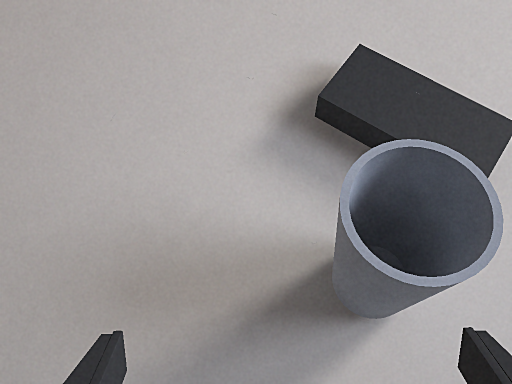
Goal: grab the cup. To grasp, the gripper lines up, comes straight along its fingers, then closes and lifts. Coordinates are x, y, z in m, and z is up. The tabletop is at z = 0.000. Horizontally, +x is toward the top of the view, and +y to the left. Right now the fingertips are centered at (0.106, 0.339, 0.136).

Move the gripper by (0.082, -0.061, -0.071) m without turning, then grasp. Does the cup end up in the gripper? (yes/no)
yes

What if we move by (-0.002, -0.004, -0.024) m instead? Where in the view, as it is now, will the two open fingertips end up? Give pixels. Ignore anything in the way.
(159, 370) and (446, 368)

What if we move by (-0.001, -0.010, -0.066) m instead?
(194, 382) and (422, 380)

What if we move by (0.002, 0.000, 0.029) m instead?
(92, 314) and (508, 310)
